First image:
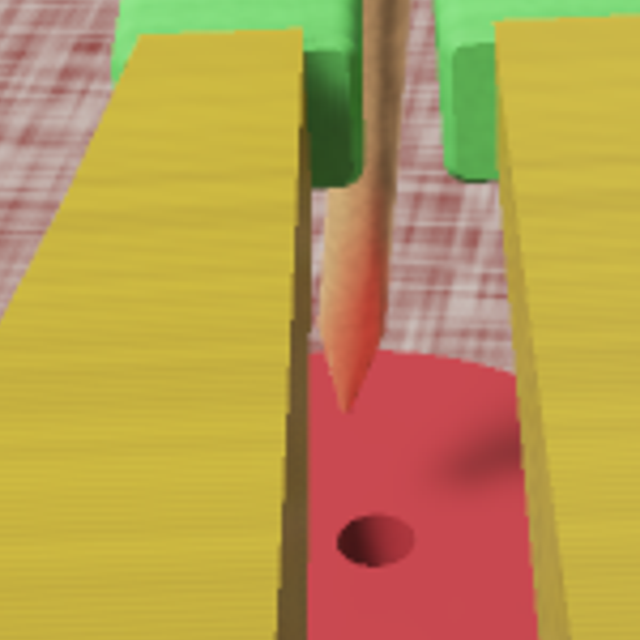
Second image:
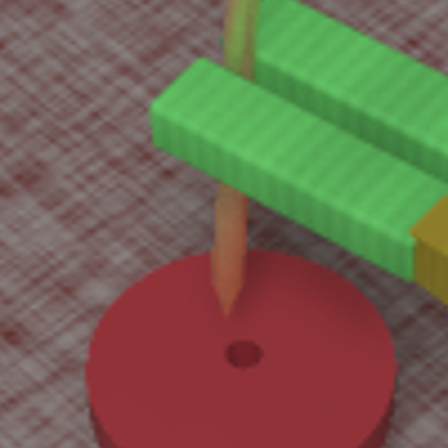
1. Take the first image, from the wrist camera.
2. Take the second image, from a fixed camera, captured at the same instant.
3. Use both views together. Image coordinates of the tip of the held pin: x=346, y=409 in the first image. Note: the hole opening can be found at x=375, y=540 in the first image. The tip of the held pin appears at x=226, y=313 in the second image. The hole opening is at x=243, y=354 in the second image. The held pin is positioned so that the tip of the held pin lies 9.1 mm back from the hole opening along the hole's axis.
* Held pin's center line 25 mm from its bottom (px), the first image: x=371, y=65
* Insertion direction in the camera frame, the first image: [0.04, 0.91, 0.40]
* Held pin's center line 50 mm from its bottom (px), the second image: x=241, y=33
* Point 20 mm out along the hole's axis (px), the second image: x=240, y=260
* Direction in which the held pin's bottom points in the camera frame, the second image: [-0.01, 0.70, 0.72]
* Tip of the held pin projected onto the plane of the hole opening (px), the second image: x=227, y=355
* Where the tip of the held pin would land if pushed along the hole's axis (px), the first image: x=352, y=524
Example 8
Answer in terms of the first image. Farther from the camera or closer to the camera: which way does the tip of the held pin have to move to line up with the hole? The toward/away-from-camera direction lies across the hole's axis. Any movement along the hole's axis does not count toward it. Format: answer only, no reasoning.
Closer
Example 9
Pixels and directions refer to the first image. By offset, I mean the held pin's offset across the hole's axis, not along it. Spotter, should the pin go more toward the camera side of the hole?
Yes
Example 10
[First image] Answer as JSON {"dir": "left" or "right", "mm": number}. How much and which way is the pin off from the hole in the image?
{"dir": "left", "mm": 1}
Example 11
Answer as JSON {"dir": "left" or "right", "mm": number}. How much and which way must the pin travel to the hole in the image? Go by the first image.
{"dir": "right", "mm": 1}
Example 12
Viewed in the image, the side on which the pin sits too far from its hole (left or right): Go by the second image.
Left
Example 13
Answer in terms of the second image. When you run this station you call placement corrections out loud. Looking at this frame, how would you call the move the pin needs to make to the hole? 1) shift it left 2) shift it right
2
